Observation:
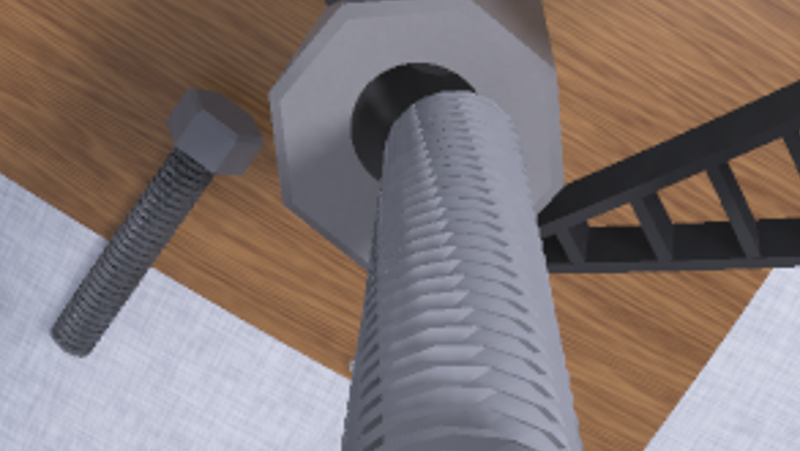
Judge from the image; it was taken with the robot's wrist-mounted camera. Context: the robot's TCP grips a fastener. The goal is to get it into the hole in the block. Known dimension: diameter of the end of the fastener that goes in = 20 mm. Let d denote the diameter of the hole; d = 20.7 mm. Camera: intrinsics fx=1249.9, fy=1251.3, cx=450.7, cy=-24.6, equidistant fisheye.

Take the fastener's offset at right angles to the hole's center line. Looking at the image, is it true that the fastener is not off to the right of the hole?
No
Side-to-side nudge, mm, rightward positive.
-5.5 mm
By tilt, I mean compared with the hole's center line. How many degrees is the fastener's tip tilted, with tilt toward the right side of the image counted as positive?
-2.1°
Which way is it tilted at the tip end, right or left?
left
